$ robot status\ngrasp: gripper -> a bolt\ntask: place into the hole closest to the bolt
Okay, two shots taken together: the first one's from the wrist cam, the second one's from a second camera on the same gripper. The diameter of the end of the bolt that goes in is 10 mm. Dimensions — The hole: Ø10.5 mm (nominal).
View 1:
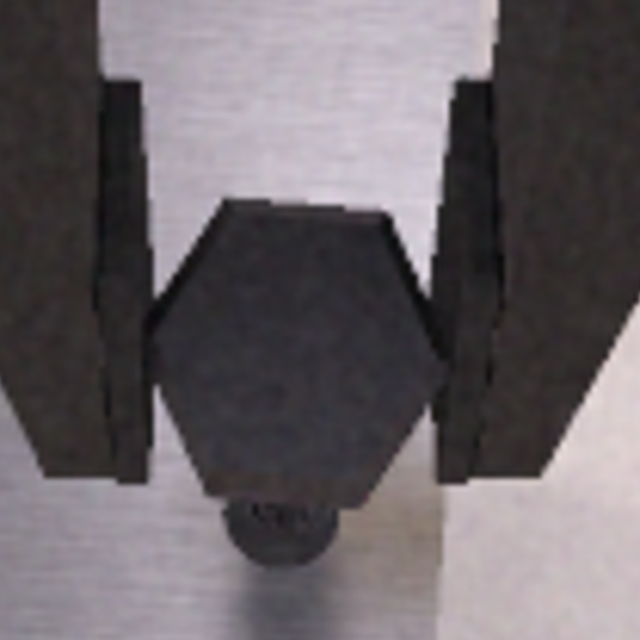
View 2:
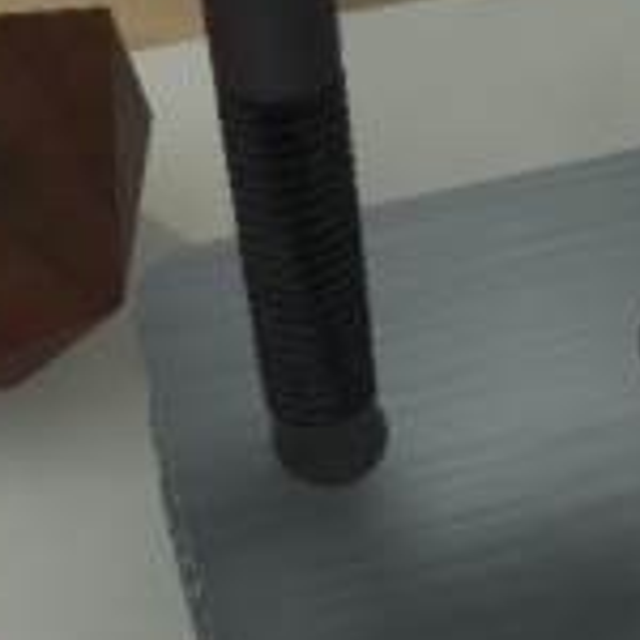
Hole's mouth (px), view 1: x=281, y=514
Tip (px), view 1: x=293, y=472
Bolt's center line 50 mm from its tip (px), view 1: x=294, y=383
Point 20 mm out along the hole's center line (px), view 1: x=285, y=402
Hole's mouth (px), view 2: x=329, y=433
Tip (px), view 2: x=320, y=395
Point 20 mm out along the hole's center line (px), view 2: x=332, y=321
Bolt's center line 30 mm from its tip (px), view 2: x=282, y=102
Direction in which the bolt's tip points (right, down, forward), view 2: [0.13, 0.75, 0.65]
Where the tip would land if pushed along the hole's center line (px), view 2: x=320, y=436
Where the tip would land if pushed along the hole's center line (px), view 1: x=291, y=513

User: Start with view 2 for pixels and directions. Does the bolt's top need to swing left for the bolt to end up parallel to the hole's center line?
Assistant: No

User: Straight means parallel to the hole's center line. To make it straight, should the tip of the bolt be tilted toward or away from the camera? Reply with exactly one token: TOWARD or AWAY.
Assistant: AWAY

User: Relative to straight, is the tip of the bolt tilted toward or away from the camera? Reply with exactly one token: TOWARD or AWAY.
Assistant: TOWARD

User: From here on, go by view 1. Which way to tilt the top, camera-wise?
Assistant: Away from the camera.

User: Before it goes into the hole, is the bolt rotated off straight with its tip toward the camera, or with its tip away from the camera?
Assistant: It's rotated with its tip away from the camera.
